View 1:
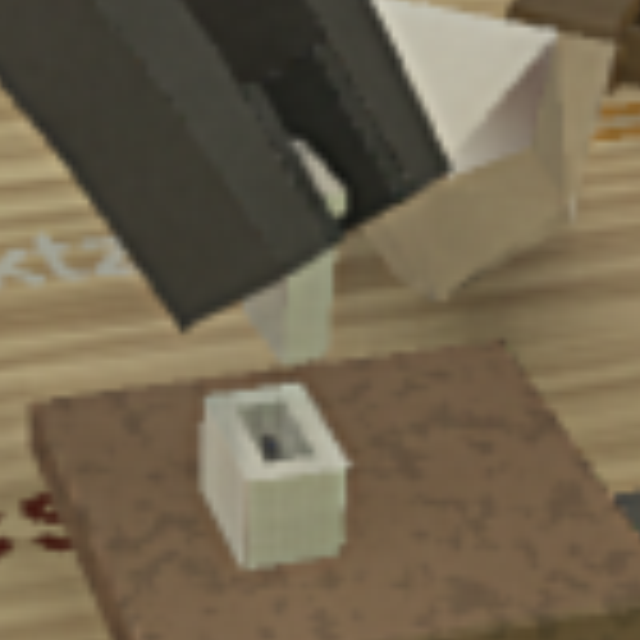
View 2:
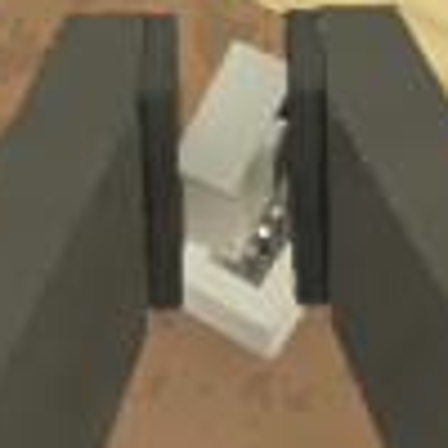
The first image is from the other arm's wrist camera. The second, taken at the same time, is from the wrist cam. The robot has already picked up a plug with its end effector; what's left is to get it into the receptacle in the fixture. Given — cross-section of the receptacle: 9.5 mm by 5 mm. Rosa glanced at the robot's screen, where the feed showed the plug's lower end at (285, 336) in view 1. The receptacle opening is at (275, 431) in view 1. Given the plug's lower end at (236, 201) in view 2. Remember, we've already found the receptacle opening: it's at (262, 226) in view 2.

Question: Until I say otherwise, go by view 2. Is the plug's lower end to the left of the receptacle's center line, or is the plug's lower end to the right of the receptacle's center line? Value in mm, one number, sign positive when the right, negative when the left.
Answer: -2
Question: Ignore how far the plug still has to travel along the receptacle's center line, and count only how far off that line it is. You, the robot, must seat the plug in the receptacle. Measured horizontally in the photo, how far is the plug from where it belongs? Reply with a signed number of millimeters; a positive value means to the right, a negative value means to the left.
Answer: -2 mm
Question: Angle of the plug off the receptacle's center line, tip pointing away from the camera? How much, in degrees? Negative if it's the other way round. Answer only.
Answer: -1
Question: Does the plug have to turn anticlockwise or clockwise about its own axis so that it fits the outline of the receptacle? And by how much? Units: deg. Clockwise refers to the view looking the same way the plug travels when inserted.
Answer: clockwise, 6°
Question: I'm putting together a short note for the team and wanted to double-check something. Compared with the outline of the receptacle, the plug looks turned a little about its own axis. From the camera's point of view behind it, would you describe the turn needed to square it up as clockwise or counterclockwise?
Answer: Clockwise
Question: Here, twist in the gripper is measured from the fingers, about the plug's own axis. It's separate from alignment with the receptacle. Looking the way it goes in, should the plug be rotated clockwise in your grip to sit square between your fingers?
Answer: No
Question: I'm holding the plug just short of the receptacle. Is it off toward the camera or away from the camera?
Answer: It's off toward the camera.
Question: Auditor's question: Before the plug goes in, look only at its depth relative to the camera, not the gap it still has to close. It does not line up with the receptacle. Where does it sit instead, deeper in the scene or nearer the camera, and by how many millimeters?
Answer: Nearer the camera, 1 mm
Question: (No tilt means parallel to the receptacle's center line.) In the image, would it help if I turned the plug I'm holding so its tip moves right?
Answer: Yes
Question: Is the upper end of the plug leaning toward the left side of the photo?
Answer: No
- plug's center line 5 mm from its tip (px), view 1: (287, 291)
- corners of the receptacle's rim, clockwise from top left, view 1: (235, 407), (284, 400), (316, 456), (265, 463)
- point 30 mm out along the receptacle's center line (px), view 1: (295, 150)
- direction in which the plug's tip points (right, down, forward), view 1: [-0.06, 0.77, 0.64]
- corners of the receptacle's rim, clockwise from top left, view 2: (266, 164), (318, 194), (258, 289), (206, 258)
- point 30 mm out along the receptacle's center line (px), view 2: (250, 92)
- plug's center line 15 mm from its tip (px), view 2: (234, 132)
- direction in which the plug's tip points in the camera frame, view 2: [0.02, 0.37, 0.93]
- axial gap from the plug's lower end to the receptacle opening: 9 mm
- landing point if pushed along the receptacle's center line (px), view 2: (241, 238)
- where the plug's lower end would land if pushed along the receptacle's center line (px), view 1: (279, 419)
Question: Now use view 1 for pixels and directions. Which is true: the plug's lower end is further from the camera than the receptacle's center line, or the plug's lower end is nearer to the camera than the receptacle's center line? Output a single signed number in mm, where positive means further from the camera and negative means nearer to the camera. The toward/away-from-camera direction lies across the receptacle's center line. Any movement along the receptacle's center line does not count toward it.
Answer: 2
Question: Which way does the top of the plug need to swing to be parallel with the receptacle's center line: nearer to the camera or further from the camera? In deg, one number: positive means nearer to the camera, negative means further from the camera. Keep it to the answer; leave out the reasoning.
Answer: -2
